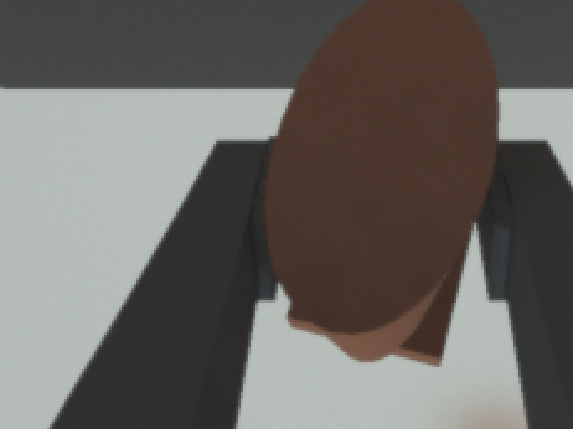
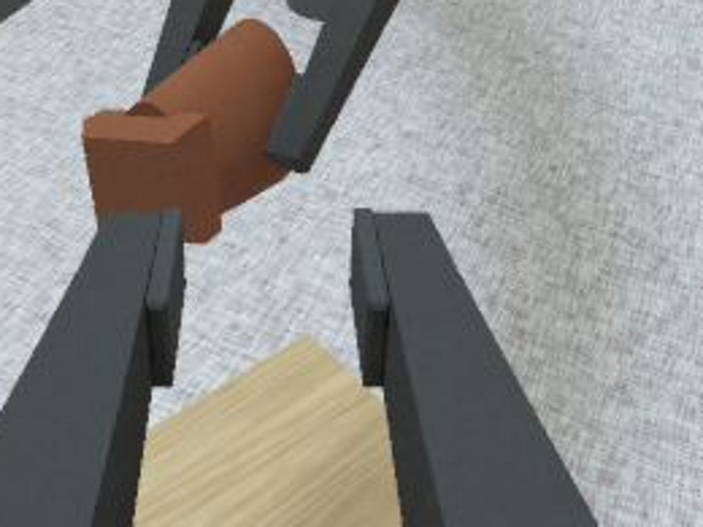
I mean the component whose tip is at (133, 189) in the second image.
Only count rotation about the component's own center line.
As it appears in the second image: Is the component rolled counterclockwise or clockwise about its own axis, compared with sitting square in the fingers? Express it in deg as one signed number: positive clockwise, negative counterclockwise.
-15
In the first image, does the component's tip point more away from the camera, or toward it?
away
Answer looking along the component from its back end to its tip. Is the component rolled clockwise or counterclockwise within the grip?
clockwise
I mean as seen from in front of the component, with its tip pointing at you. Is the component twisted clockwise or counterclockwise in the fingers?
counterclockwise
